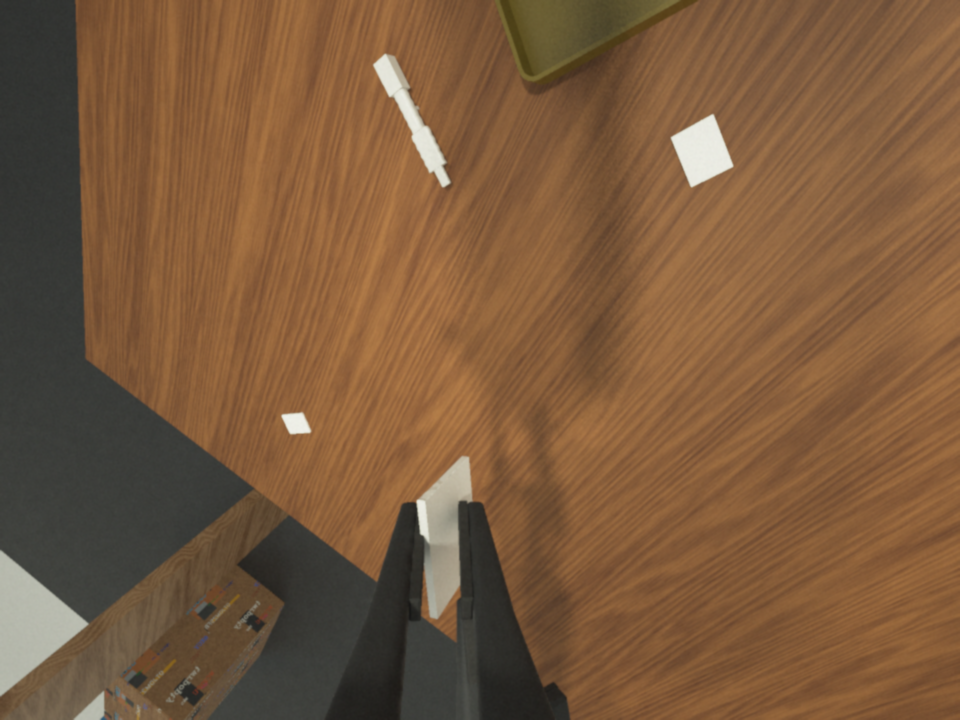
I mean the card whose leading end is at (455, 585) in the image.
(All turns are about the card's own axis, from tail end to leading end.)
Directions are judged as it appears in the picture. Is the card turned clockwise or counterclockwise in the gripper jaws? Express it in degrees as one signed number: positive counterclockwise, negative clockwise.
-27
